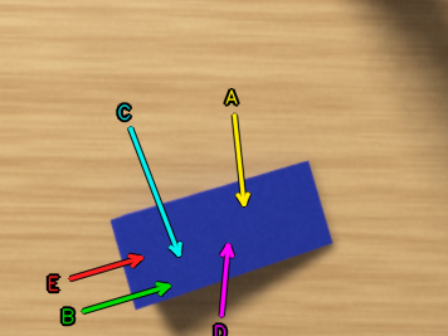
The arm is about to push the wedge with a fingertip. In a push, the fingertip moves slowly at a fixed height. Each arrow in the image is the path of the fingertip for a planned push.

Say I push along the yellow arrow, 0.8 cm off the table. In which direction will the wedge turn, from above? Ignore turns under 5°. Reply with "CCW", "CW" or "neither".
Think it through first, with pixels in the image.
The push goes from [234, 115] to [244, 204].
In the image, it goes mostly down.
The center of mass is at [201, 238].
The push's line passes right of the center of mass.
Pushing down, right of the center of mass, turns it clockwise.
Answer: CW
